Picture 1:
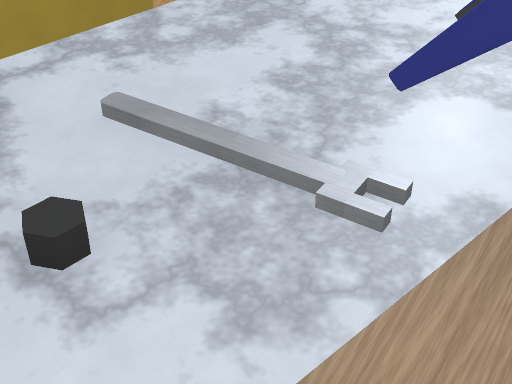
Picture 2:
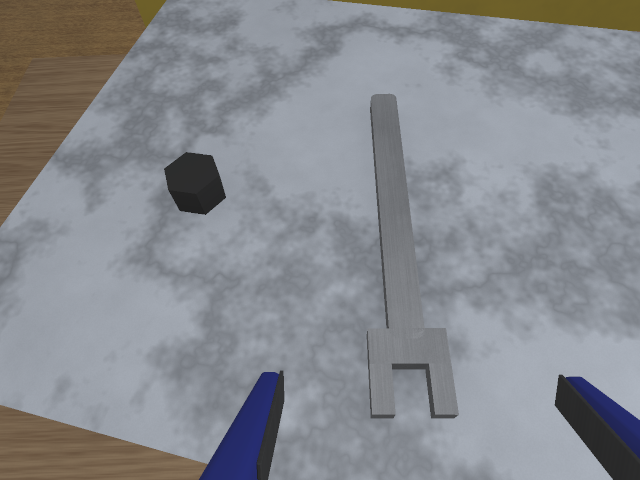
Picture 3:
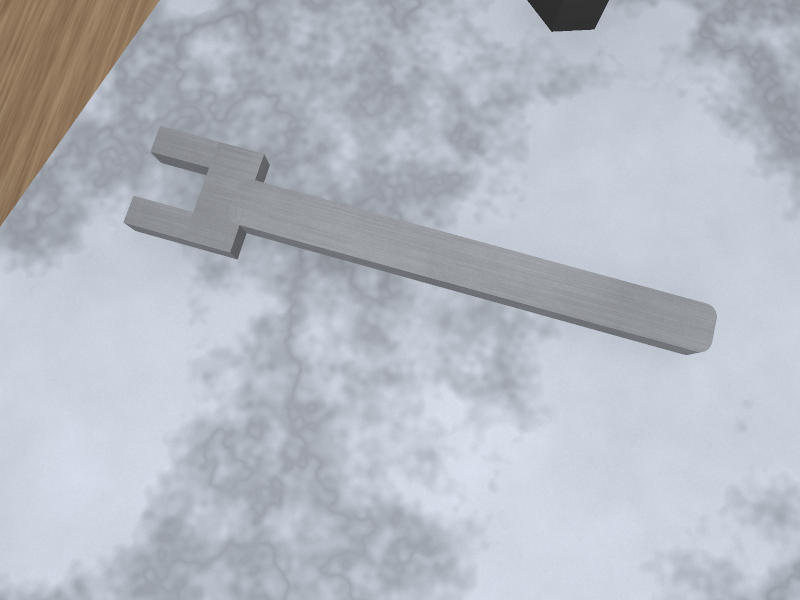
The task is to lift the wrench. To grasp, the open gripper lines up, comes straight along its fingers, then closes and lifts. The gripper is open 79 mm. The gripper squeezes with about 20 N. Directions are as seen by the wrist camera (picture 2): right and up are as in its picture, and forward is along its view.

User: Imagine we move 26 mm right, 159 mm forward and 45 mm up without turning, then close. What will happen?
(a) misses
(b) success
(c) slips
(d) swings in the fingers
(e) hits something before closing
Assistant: b
